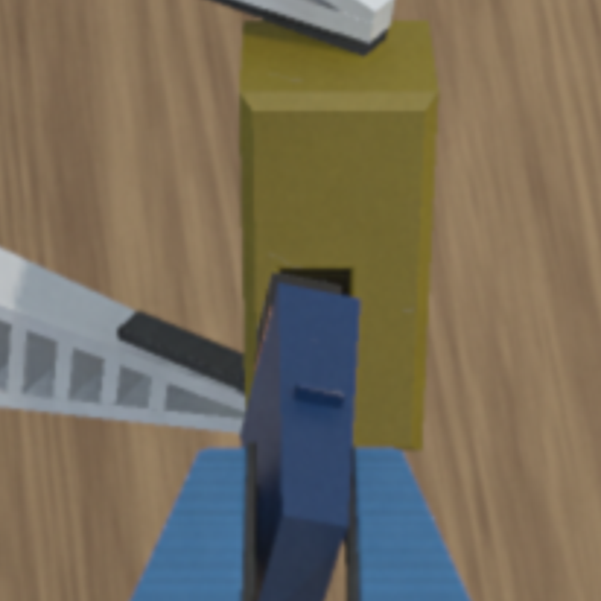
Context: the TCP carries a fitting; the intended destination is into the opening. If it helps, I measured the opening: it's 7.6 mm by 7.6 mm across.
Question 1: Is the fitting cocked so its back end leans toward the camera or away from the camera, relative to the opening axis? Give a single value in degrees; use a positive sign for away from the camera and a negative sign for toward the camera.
2
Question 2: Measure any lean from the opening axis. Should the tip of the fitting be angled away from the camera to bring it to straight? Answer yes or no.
yes
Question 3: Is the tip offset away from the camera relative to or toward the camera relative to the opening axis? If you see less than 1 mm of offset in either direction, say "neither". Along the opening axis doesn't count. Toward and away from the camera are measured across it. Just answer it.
toward
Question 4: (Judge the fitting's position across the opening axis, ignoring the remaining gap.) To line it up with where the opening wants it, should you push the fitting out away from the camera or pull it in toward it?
Push out
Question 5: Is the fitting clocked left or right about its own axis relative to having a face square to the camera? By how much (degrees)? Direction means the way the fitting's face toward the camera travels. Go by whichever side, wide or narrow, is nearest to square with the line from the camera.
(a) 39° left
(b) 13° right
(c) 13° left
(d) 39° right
b
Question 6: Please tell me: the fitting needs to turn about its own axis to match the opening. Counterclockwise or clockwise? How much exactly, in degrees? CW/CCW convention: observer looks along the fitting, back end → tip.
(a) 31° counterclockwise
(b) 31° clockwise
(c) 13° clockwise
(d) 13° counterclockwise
d
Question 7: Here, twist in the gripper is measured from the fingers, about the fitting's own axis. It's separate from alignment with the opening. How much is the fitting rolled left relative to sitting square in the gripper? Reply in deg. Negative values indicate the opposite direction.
-13
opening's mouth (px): [315, 302]
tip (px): [298, 298]
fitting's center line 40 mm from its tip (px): [298, 563]
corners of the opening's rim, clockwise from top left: [279, 270], [351, 270], [350, 333], [279, 333]
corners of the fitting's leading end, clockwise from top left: [279, 273], [328, 282], [316, 323], [269, 314]
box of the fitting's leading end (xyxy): [269, 273, 328, 323]
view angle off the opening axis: 30°
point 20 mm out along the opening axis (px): [316, 404]
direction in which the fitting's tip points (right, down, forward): [0.00, -0.61, 0.79]
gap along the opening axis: 16.9 mm
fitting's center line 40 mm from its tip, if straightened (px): [298, 552]
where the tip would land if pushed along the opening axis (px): [298, 216]
